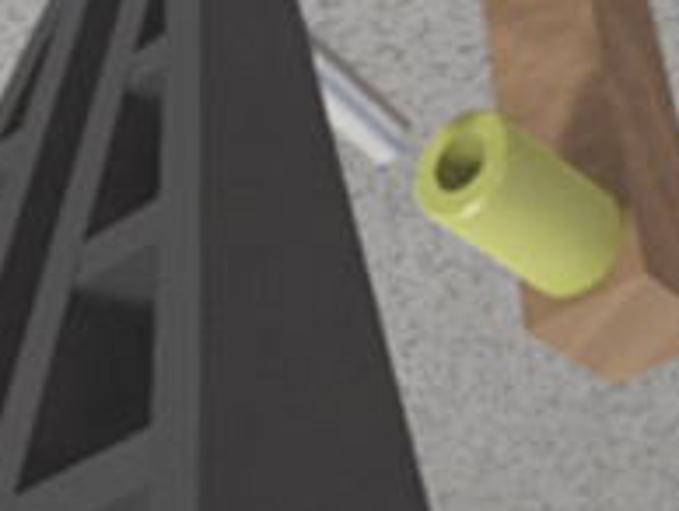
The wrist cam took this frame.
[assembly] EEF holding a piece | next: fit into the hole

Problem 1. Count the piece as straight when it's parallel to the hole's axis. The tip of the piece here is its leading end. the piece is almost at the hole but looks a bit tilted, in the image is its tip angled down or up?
its tip is angled down.
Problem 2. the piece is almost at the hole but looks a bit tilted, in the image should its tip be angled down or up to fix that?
its tip should be angled up.
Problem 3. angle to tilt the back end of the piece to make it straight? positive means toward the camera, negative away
-8°
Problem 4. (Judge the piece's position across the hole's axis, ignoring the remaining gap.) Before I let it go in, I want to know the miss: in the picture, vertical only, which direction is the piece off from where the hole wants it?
Down
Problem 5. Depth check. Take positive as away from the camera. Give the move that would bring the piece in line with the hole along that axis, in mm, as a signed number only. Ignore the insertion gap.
-1.7
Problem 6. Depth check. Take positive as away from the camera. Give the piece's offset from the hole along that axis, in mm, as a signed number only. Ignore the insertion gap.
+1.7
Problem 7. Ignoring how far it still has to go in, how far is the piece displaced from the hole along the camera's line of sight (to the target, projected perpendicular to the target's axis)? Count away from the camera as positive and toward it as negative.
+1.7 mm
